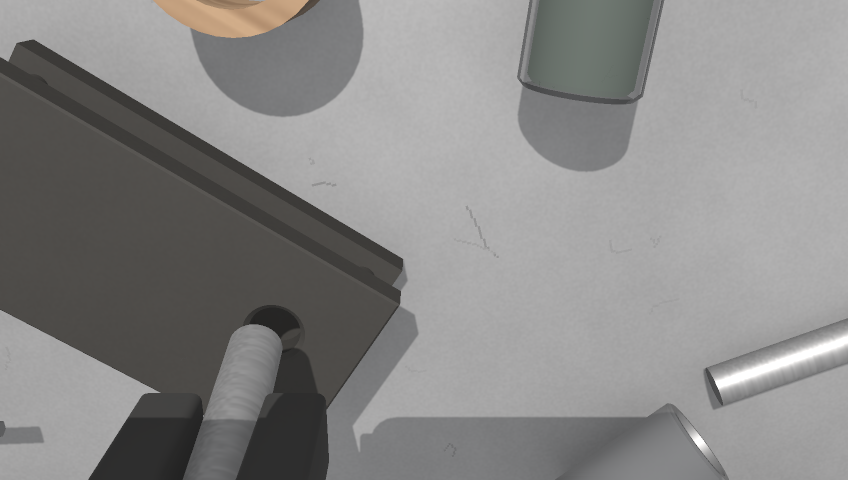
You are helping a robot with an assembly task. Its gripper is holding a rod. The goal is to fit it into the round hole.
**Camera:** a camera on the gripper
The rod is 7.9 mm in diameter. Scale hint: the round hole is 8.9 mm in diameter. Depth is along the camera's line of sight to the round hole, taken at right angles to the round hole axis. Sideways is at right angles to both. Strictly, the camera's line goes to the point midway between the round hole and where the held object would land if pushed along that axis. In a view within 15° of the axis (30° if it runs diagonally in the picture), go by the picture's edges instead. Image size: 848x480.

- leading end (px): [255, 346]
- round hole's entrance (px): [273, 333]
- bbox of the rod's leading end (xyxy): [229, 324, 282, 367]
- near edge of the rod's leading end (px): [264, 326]
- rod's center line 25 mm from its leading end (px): [222, 466]
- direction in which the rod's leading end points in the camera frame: [-0.03, -0.46, 0.89]
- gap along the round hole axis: 14 mm
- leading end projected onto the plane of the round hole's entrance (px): [272, 307]
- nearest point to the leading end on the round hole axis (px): [257, 374]
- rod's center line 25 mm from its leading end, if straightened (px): [212, 446]

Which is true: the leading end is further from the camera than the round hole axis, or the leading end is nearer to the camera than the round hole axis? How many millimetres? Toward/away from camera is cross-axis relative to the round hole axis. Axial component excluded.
nearer, 5 mm

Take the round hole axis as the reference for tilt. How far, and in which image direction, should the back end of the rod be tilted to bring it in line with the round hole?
4.4° to the left

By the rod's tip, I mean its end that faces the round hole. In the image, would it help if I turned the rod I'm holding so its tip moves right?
Yes

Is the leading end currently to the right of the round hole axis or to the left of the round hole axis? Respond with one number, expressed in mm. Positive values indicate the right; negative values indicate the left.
-2

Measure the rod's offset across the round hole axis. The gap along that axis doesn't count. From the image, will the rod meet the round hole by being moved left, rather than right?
No

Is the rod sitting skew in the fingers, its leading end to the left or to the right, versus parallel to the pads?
left

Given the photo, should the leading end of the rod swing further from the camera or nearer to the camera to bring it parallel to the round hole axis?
further

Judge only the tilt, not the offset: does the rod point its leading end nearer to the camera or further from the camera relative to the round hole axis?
nearer
